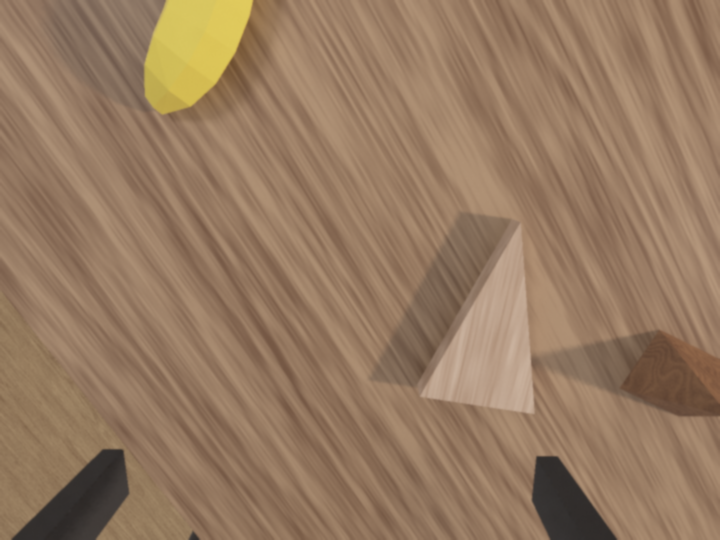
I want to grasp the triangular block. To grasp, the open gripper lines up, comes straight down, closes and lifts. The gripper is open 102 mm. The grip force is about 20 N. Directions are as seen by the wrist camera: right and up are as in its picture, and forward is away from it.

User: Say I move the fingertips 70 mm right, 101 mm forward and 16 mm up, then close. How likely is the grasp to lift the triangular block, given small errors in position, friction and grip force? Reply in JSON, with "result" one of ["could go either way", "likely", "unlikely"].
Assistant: {"result": "unlikely"}

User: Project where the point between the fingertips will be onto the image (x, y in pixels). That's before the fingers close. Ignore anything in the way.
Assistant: (490, 343)
